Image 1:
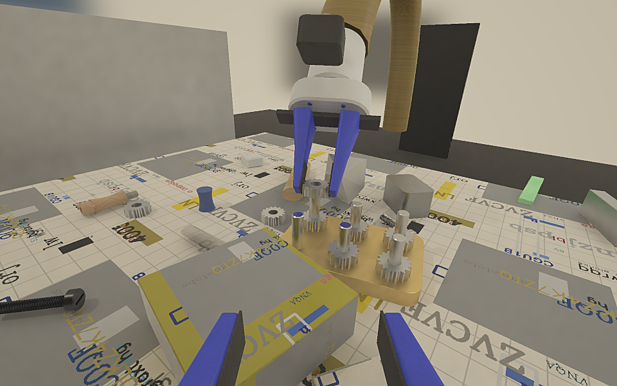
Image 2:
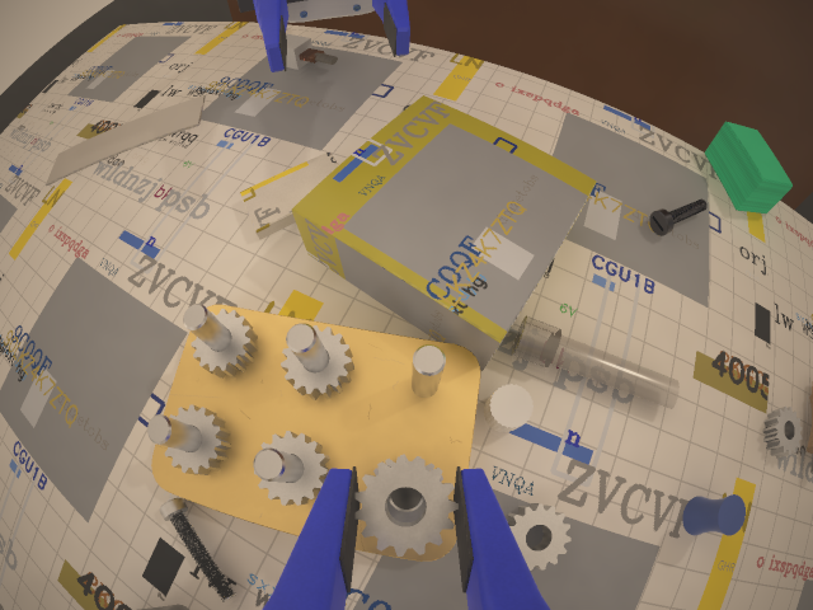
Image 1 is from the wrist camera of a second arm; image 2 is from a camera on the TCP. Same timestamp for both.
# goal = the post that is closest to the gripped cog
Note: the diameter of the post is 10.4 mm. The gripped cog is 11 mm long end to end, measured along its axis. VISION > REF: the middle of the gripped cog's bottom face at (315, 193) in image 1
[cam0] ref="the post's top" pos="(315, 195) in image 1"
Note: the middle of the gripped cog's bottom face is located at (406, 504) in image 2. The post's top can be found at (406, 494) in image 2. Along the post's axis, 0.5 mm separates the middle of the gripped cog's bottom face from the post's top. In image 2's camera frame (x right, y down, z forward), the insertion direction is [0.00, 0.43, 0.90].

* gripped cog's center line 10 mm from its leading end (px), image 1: (316, 184)
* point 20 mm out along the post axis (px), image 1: (315, 176)
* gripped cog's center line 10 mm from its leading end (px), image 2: (405, 506)
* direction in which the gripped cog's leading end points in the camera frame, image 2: [0.02, 0.41, 0.91]
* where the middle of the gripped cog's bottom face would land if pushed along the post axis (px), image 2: (406, 504)
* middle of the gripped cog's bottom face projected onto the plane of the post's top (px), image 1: (315, 194)
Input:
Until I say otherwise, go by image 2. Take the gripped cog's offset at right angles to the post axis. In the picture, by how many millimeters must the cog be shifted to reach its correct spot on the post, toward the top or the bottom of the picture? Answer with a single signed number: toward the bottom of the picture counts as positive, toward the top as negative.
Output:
-2.8 mm
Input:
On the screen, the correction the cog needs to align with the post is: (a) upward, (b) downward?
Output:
(a) upward
